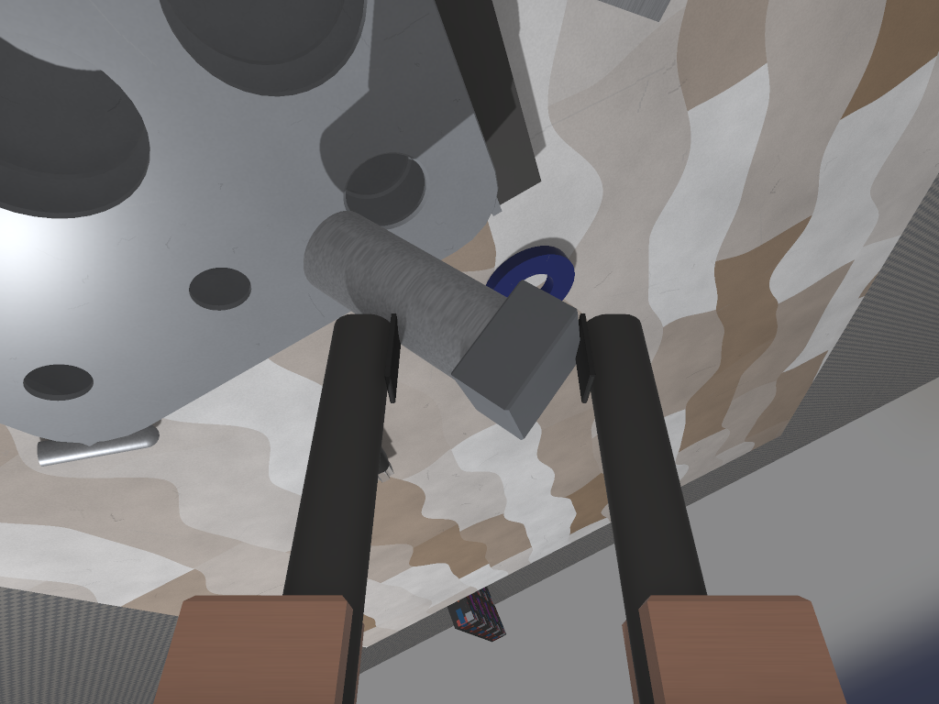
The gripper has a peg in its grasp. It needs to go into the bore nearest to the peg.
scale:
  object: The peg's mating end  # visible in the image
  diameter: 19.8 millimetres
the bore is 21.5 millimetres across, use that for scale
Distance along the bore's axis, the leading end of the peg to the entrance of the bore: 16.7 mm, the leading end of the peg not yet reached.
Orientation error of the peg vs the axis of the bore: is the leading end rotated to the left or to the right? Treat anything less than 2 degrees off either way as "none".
Left
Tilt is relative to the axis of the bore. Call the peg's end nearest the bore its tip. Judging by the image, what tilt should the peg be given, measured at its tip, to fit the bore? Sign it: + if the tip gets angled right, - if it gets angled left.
28°
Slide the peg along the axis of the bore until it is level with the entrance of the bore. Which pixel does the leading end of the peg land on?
(321, 208)
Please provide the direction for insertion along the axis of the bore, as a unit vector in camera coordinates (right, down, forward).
[-0.38, -0.73, 0.56]
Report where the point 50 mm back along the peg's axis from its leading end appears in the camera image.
(511, 357)
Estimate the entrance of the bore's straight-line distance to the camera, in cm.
15.0 cm
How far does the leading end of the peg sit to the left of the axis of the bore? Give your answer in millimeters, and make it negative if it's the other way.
17.0
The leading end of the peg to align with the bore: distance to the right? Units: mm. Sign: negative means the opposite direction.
17.0
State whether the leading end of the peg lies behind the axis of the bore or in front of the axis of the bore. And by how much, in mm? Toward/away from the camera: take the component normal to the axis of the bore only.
In front, 3.6 mm
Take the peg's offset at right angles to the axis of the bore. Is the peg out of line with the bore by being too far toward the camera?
Yes
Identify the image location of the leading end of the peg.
(337, 251)
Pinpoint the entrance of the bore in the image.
(387, 193)
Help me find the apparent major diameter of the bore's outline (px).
83 px
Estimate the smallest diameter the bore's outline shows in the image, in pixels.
69 px
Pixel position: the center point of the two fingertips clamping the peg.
(487, 328)
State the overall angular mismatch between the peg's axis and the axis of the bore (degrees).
29 degrees
